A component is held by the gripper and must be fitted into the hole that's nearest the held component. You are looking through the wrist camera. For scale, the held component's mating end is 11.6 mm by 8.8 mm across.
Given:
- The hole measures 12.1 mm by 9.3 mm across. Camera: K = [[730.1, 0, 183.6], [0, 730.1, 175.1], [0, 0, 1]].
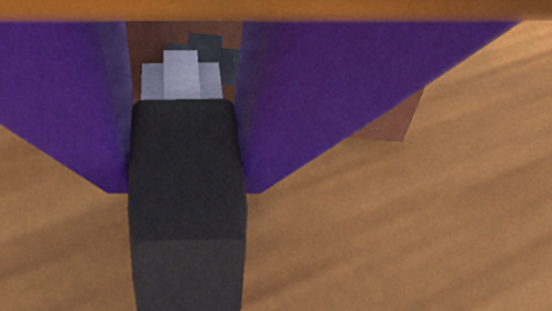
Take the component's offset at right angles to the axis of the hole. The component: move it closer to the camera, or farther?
Farther
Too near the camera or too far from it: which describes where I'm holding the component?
Too near the camera.
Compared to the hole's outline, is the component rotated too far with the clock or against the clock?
against
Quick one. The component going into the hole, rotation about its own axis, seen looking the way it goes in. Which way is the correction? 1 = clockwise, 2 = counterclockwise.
1
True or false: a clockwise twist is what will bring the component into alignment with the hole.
True
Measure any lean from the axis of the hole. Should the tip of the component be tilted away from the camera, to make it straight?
No
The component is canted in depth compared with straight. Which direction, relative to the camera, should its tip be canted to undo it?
Toward the camera
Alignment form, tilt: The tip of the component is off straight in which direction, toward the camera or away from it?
The tip is off straight by 2° away from the camera.
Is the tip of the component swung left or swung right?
It's swung left.
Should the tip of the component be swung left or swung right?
It should be swung right.
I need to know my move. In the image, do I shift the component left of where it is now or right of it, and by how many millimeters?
Right of it, 3.4 mm
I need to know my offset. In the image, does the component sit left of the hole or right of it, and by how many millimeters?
Left of it, 3.4 mm
